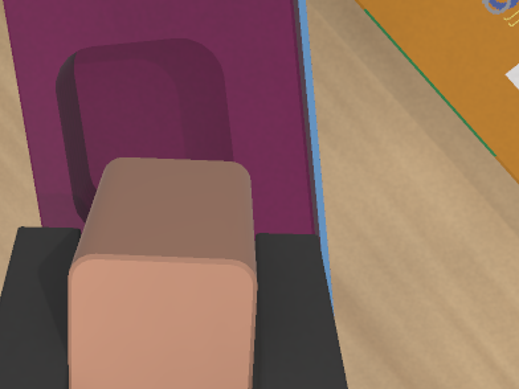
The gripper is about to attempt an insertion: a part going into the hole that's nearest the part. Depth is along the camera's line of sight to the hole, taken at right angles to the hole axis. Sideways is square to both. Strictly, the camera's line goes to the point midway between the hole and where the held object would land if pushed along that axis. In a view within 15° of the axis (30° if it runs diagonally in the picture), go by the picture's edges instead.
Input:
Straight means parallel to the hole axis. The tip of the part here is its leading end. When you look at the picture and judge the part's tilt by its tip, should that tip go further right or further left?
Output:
The tip should go further right.
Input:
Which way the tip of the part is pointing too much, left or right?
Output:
It points too much to the left.
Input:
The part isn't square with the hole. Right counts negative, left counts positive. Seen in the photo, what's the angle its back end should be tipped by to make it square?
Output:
4°
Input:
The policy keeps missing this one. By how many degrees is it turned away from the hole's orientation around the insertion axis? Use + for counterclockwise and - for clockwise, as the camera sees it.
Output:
-9°
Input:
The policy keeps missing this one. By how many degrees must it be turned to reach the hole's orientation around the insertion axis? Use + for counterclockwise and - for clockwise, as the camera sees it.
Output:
9°
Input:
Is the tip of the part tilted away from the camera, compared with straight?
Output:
Yes
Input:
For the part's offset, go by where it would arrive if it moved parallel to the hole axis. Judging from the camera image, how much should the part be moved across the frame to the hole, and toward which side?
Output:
7.6 mm toward the left
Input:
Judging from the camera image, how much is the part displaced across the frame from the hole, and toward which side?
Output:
7.6 mm toward the right
